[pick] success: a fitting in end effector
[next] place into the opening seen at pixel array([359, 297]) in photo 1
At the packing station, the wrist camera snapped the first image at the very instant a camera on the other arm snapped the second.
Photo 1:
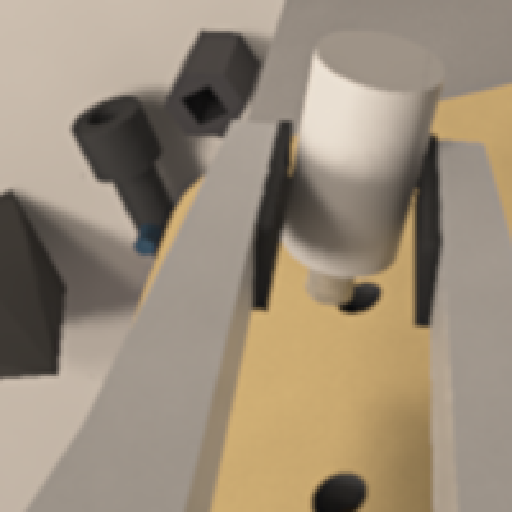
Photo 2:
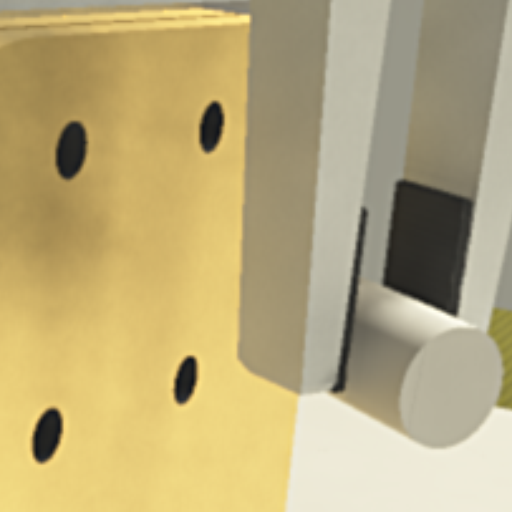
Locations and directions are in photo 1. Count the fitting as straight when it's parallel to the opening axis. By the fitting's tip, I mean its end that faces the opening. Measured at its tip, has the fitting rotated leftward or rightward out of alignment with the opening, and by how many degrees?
Leftward, 28°
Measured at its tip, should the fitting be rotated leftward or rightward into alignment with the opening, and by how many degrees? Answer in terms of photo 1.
Rightward, 28°
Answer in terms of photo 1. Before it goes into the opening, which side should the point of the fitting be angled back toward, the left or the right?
It should be angled back toward the right.
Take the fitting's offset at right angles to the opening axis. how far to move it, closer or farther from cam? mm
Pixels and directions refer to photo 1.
farther, 12 mm
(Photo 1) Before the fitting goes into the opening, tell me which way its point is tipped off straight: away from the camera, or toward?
Away
